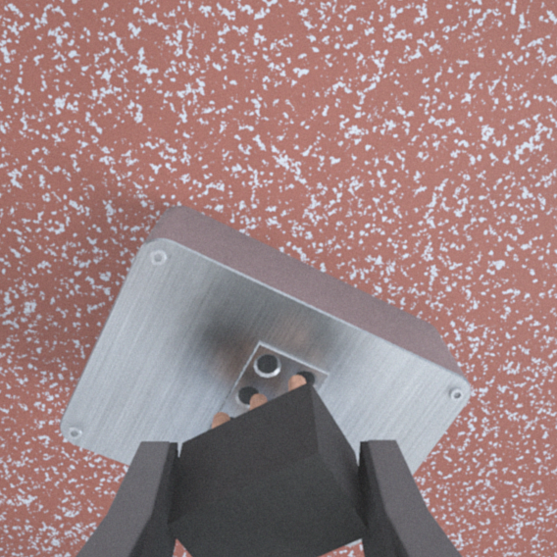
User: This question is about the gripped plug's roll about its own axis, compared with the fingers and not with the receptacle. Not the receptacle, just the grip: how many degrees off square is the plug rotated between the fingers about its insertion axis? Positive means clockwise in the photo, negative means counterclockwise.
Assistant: -29.6°
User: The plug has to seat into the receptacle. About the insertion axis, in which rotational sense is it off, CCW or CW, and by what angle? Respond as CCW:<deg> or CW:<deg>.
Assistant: CW:33.4
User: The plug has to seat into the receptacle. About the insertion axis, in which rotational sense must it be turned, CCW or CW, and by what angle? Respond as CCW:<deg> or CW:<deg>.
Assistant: CCW:33.4
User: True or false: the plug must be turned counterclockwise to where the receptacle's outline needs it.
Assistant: True
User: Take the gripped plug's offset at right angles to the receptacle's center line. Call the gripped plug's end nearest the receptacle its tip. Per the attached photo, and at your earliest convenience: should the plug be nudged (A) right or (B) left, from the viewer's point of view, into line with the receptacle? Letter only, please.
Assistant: B
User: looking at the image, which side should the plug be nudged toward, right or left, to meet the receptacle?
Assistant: left
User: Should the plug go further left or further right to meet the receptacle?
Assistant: left
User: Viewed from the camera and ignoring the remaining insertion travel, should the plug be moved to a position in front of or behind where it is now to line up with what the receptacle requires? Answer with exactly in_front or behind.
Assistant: behind
